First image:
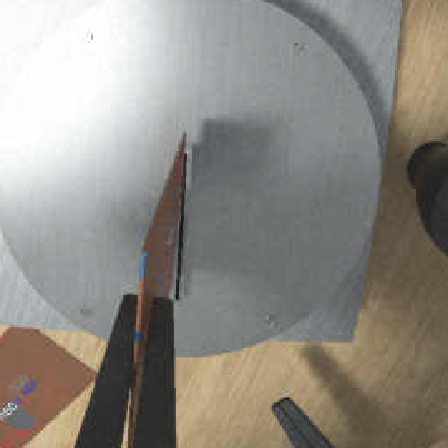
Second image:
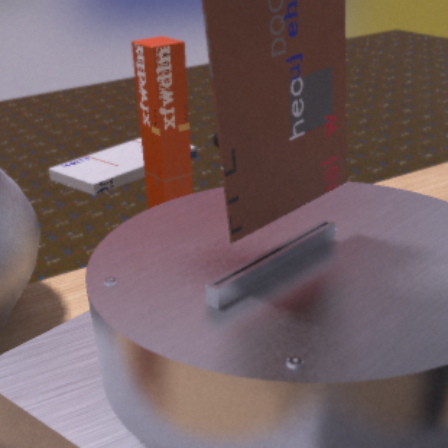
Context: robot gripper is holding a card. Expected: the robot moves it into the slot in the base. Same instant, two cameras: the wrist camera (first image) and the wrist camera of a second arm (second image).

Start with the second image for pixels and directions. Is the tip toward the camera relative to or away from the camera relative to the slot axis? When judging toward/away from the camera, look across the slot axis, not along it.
Away

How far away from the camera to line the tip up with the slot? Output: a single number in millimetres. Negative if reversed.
-8.9

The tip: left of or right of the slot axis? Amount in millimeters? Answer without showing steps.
Right, 4.7 mm

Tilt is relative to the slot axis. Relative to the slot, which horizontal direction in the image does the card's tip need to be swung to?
Left

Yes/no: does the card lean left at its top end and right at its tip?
yes

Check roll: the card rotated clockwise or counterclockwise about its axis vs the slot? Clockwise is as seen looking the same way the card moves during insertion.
Clockwise

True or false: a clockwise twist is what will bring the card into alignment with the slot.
False

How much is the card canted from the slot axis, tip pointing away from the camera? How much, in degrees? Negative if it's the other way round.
-1
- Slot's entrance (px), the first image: (181, 230)
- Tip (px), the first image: (177, 211)
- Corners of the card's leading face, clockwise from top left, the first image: (183, 135), (186, 136), (172, 281), (169, 280)
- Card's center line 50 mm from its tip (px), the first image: (157, 286)
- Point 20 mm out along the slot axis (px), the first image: (180, 254)
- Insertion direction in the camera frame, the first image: [0.04, -0.30, 0.95]
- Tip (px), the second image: (292, 211)
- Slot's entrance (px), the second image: (275, 251)
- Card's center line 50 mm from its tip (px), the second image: (281, 22)
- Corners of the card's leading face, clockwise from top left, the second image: (233, 241), (341, 183), (344, 184), (235, 242)
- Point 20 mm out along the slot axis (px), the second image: (277, 185)
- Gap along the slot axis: 9.0 mm
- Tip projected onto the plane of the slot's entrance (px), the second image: (291, 239)
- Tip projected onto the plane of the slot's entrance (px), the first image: (177, 202)

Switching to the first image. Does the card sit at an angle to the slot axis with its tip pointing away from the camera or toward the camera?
Toward

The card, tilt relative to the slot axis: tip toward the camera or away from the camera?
Toward
